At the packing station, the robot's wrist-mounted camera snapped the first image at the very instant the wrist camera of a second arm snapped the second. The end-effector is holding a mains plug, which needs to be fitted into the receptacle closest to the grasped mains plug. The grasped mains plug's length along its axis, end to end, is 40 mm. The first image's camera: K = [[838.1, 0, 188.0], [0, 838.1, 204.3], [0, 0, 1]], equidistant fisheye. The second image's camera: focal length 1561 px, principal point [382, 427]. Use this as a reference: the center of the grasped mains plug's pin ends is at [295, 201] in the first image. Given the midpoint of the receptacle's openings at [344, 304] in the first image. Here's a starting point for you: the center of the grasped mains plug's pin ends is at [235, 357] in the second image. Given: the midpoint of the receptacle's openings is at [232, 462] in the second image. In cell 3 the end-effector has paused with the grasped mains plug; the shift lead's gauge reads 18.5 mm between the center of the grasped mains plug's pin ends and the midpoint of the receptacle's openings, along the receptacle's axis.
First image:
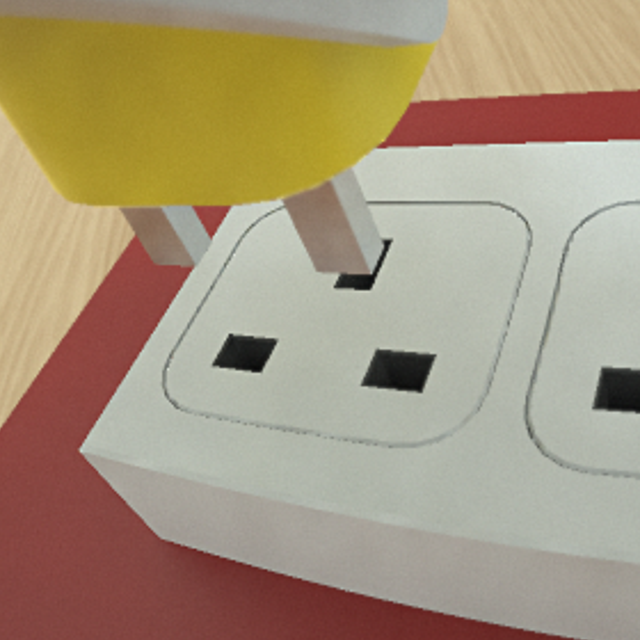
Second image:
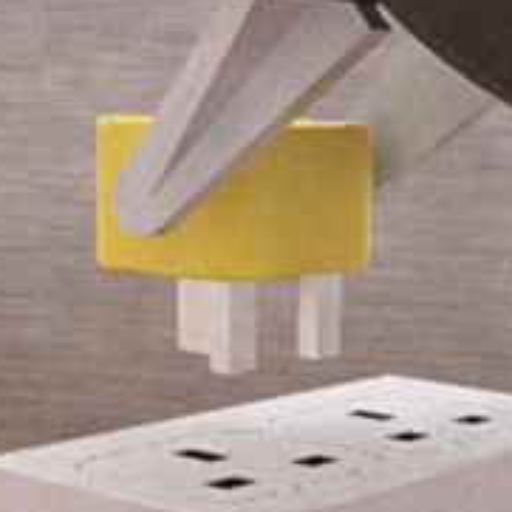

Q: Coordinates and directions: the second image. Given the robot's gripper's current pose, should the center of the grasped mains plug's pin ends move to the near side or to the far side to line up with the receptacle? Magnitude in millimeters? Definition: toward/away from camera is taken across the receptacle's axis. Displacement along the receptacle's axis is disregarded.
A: 0.1 mm to the far side
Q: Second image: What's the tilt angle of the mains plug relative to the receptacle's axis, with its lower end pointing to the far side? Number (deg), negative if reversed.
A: 0
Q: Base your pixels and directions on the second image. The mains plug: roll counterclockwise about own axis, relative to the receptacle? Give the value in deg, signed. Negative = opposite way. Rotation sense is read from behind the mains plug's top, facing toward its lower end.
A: 0
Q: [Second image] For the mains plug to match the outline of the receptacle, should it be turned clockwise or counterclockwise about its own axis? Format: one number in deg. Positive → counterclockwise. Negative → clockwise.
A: 0
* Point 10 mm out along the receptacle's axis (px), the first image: [319, 250]
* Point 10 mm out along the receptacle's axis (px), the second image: [233, 405]
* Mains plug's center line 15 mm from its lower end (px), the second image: [235, 269]
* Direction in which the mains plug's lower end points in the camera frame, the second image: [-0.03, 0.98, 0.21]
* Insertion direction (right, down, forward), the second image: [-0.03, 0.98, 0.21]
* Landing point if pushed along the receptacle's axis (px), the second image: [233, 462]
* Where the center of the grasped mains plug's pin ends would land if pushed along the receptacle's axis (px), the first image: [344, 305]
